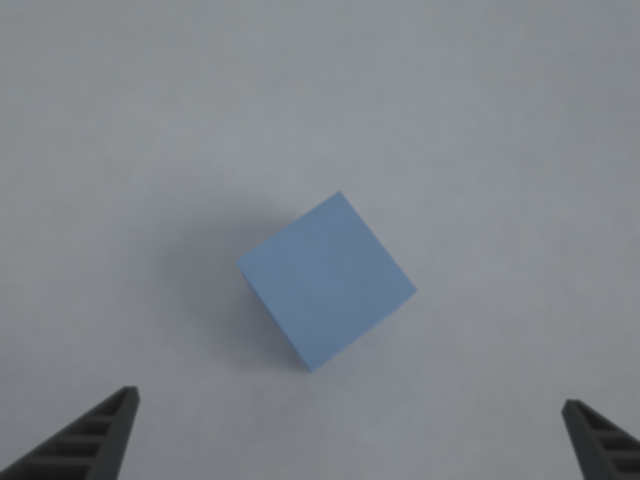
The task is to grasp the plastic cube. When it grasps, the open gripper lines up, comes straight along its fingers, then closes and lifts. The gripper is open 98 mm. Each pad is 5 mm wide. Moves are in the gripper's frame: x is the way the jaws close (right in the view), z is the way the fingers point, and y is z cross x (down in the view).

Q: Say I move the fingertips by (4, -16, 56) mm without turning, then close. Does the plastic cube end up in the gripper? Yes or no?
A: No

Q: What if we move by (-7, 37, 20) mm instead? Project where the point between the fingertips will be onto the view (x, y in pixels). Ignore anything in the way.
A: (319, 425)

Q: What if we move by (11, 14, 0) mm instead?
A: (393, 438)

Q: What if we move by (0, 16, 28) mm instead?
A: (344, 358)

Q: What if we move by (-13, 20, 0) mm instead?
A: (294, 451)
